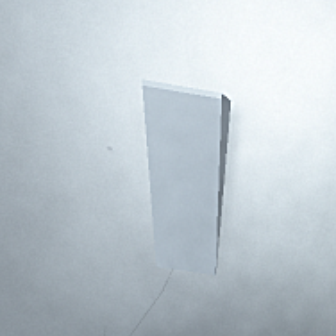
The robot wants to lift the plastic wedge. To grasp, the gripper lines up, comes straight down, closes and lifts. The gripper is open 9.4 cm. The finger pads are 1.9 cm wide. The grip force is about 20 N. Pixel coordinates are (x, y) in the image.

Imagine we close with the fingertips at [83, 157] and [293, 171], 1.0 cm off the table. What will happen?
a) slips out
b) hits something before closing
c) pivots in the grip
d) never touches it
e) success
e
